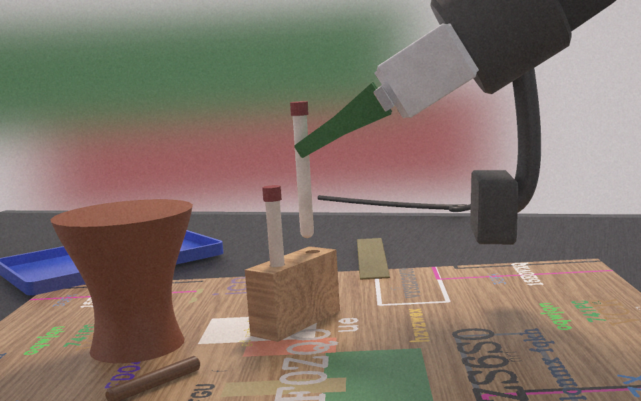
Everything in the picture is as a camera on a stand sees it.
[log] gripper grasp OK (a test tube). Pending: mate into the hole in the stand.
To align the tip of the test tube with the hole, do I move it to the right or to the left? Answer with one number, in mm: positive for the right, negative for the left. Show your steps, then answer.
Tip at (307, 237), hole at (312, 251)
Gap along the axis ≈ 9.4 mm
Pushed straight in, it lands at (308, 251)
Its miss has a component of 4.3 px to the left
Scale that way ≈ 1.53 px/mm
Offset = 4.3 / 1.53 = 2.8 mm
Final answer: 2.8

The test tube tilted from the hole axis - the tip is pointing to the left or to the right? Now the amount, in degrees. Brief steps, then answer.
Tip at (307, 237)
50 mm back along its center line: (302, 161)
If it were straight, that would be at (302, 161)
The difference has a component of 0.4 px to the right
At about 1.57 px/mm, that's 0.4 / 1.57 = 0.3 mm
Its rear end leans asin(0.3 / 50) = 0° that way
Final answer: 0°

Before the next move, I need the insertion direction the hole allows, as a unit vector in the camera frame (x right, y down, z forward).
[0.06, 0.98, 0.17]

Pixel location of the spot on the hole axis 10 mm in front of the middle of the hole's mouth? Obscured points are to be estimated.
(311, 236)

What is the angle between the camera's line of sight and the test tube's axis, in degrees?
77°

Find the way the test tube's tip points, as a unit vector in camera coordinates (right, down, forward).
[0.06, 0.98, 0.18]

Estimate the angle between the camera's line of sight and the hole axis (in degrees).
76°

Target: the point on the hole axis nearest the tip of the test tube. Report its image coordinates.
(311, 237)
